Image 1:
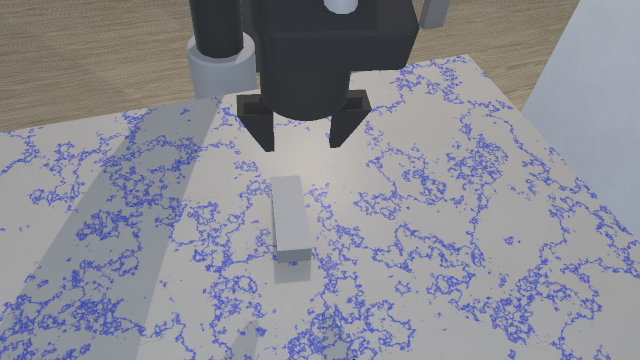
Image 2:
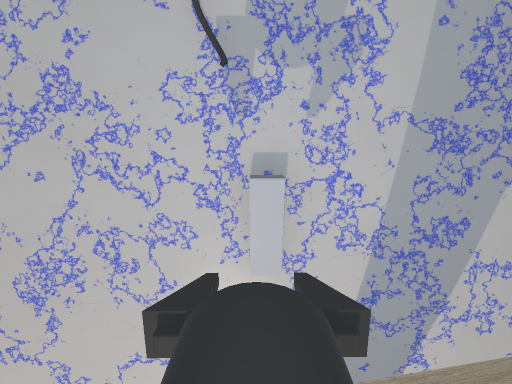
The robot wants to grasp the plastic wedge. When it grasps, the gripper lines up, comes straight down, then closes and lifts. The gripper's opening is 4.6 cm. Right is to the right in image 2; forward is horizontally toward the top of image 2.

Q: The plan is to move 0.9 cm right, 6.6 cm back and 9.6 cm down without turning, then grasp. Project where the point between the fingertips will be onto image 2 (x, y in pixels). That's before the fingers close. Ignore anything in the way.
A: [264, 288]

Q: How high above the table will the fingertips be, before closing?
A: 0.5 cm

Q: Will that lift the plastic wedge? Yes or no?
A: No
